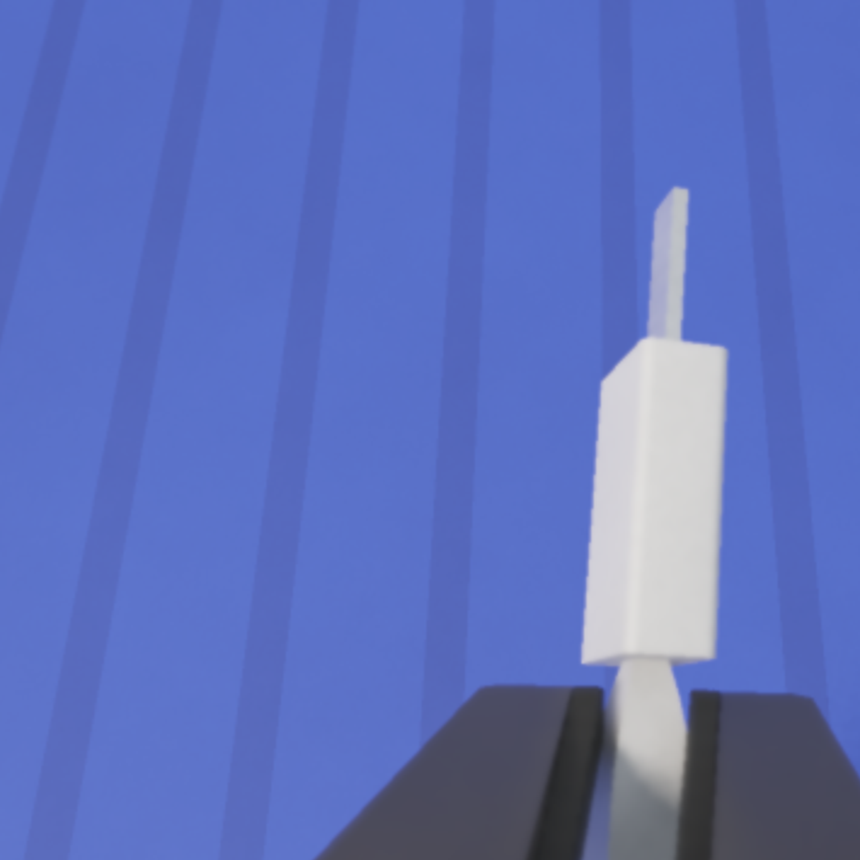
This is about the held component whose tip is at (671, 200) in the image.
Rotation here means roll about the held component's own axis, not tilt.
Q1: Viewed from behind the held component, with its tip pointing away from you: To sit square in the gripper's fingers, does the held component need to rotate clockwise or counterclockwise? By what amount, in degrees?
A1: counterclockwise, 19°
